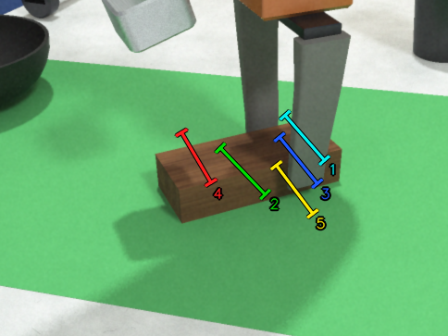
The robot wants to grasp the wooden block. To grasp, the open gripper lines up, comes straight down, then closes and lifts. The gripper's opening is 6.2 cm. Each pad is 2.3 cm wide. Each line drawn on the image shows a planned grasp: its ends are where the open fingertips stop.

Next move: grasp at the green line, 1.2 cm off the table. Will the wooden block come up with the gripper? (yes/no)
yes
